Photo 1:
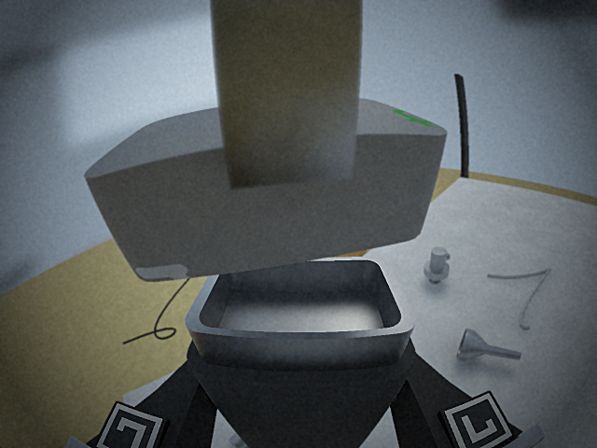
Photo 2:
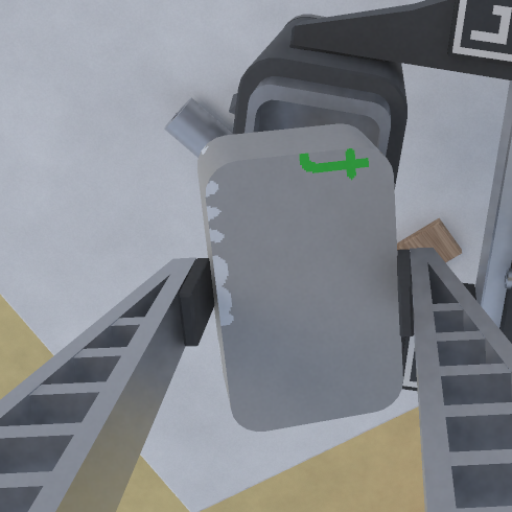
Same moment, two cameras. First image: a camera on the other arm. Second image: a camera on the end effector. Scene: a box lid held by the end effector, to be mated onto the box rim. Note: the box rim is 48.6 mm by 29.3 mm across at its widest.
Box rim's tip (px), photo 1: (299, 290)
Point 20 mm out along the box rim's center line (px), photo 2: (298, 235)
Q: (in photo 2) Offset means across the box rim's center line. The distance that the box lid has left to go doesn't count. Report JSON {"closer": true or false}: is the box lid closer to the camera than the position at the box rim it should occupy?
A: {"closer": false}
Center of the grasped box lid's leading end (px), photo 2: (294, 259)
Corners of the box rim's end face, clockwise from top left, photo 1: (219, 257), (384, 255), (421, 329), (178, 329)
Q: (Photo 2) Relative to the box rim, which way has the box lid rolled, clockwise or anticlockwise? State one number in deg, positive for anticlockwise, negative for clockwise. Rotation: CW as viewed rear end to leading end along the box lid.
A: 13
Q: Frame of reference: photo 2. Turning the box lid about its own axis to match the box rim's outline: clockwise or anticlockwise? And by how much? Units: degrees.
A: 13 degrees clockwise
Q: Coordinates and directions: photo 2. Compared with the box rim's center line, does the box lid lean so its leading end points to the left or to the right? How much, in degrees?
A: 14 degrees left
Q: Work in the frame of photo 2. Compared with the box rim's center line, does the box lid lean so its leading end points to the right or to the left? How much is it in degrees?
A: 14 degrees left
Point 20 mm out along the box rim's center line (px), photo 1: (297, 208)
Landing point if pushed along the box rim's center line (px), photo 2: (302, 228)
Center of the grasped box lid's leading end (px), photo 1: (272, 205)
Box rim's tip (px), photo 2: (306, 207)
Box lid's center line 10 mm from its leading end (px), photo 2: (303, 278)
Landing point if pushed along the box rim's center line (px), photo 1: (279, 289)
